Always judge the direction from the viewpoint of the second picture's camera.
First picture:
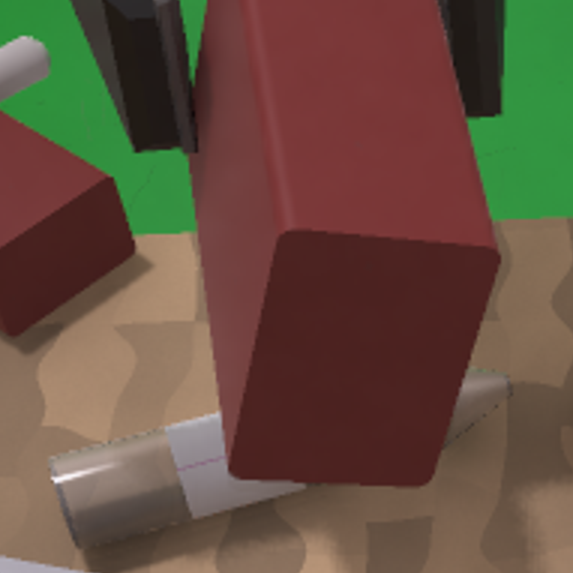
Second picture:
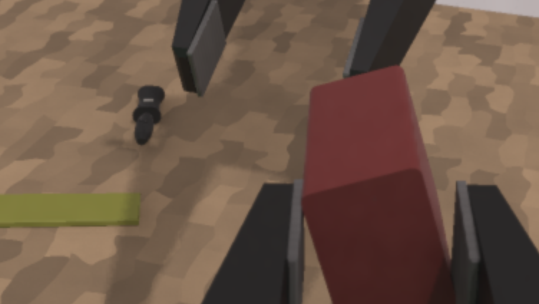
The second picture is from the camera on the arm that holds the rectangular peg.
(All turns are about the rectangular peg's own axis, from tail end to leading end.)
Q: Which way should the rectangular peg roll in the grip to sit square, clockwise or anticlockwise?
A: clockwise
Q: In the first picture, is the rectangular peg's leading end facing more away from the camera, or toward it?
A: toward
